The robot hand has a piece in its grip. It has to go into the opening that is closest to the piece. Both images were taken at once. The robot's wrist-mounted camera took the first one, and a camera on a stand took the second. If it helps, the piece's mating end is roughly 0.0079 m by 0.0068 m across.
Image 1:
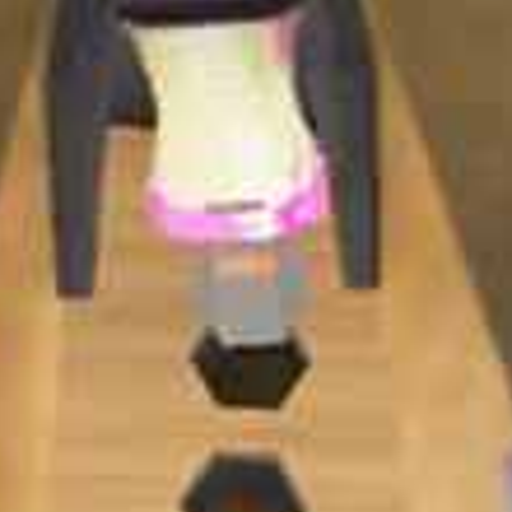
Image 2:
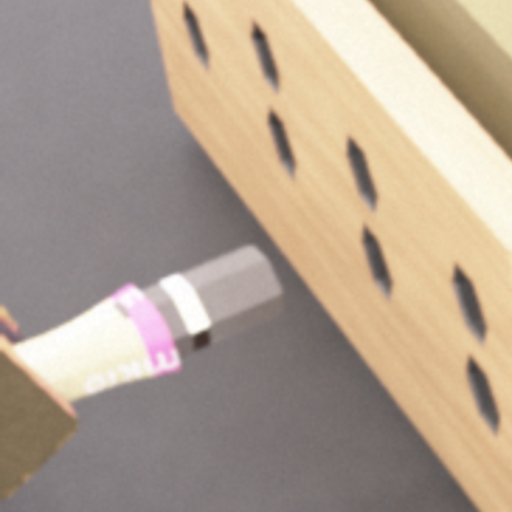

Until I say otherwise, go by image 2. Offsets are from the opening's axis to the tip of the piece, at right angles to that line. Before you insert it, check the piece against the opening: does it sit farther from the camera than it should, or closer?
Closer
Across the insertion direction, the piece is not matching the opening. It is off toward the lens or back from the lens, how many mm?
Toward the lens, 1 mm.
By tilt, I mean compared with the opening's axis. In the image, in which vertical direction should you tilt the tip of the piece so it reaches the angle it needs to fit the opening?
Down
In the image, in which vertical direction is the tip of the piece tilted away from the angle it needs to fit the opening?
Up
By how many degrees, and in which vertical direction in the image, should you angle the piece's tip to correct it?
6° down
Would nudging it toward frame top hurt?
Yes
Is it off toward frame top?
Yes
